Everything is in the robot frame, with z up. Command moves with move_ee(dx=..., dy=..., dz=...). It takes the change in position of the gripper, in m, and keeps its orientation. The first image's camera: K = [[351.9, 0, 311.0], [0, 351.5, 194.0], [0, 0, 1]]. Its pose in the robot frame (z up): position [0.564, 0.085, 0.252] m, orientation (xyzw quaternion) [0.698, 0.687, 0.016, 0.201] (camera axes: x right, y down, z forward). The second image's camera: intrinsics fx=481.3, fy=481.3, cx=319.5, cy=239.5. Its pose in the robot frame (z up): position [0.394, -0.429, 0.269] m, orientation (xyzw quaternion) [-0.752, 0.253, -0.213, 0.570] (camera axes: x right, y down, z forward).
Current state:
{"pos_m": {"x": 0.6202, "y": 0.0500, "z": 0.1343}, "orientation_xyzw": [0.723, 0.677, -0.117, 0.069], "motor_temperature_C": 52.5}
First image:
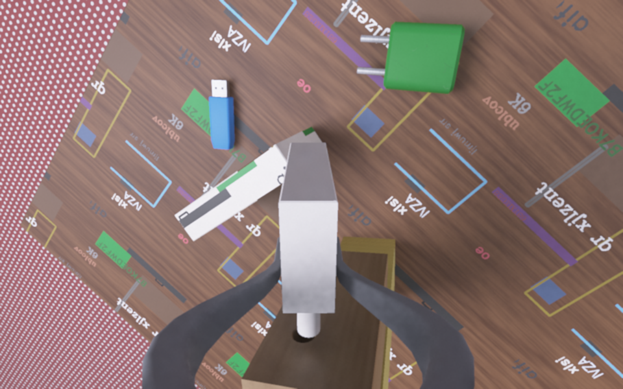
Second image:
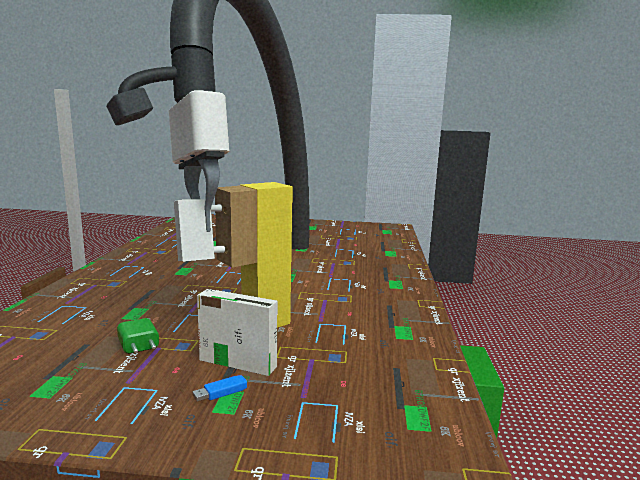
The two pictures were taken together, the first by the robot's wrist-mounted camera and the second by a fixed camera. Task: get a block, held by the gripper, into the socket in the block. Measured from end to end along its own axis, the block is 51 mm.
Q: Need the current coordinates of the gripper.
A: {"x": 0.6202, "y": 0.0500, "z": 0.1343}
